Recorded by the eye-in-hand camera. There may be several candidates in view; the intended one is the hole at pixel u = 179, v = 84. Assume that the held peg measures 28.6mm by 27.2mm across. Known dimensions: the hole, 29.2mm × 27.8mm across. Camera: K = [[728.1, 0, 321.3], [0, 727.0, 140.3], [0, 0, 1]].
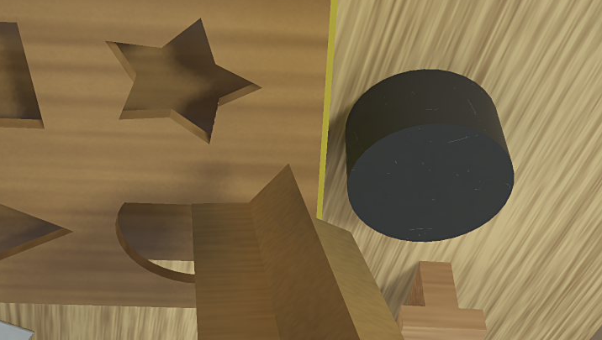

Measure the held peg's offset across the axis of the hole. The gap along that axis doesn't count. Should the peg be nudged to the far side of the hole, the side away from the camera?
No
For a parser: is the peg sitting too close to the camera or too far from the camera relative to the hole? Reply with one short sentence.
It is too far from the camera.
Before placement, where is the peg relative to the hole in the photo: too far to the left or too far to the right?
It's too far to the right.
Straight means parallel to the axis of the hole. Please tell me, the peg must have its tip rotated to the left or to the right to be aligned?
To the right.
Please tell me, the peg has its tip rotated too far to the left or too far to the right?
Too far to the left.
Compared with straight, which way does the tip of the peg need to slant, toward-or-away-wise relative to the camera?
Toward the camera
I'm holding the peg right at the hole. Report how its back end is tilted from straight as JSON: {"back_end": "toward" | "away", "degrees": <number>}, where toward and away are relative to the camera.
{"back_end": "toward", "degrees": 23}
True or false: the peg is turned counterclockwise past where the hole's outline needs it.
True
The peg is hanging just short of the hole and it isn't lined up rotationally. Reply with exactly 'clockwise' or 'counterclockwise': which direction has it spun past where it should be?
counterclockwise
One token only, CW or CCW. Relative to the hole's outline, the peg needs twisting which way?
CW
